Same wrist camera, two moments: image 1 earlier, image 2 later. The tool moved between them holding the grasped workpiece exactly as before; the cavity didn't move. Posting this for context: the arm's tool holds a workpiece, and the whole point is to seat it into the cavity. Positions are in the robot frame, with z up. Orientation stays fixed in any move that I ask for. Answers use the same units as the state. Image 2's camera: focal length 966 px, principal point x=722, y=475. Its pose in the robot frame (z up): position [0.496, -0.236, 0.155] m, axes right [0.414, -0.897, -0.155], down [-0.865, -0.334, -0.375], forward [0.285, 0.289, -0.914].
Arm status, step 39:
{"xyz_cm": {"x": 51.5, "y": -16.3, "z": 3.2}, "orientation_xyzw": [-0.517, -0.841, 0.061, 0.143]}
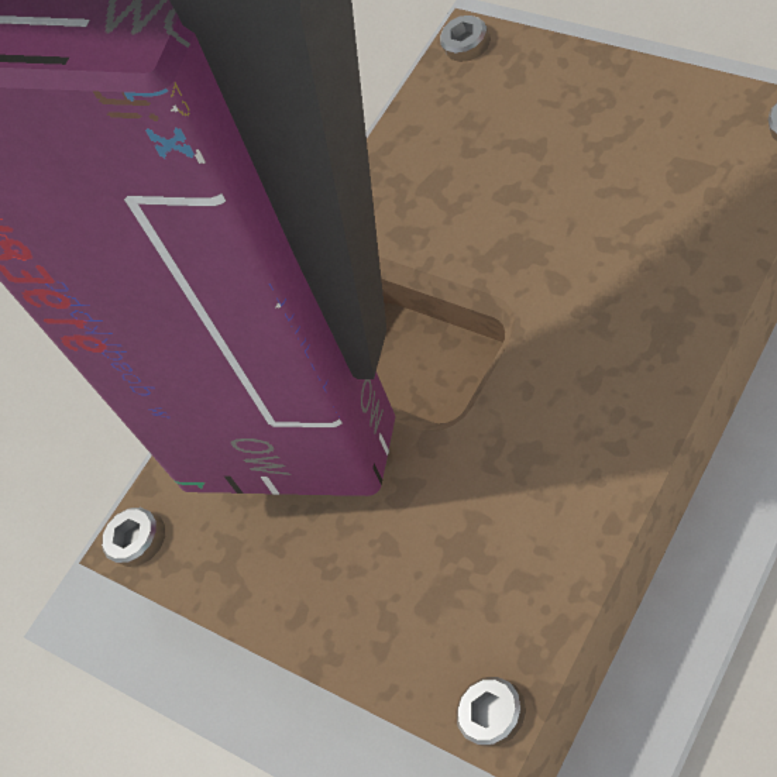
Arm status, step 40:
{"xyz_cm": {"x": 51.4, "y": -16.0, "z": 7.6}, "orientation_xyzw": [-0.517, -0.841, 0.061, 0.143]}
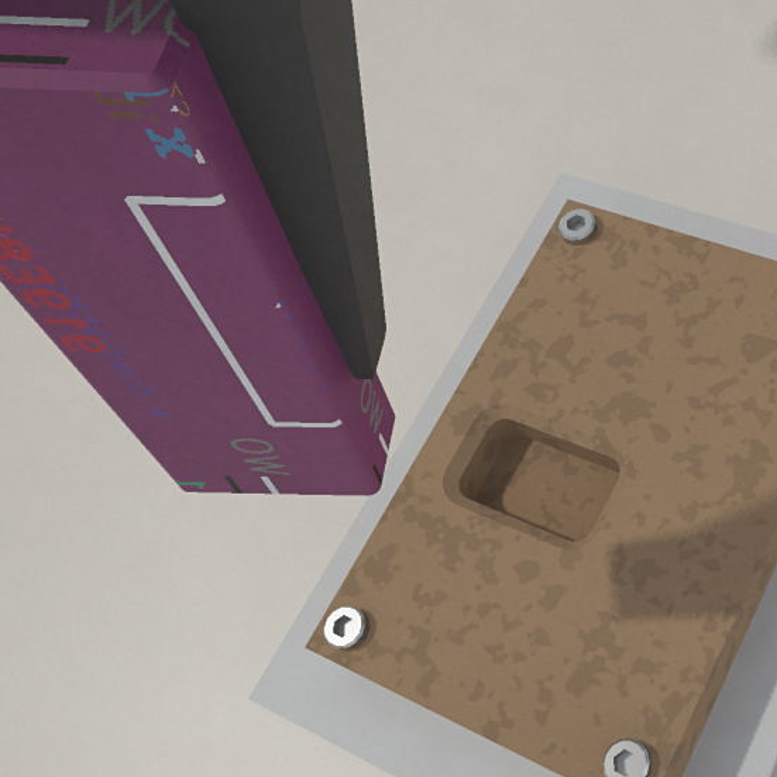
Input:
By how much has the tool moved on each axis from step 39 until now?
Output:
{"x": -0.1, "y": 0.3, "z": 4.4}
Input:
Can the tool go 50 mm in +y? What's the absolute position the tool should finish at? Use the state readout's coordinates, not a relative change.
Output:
{"x": 51.4, "y": -11.0, "z": 7.6}
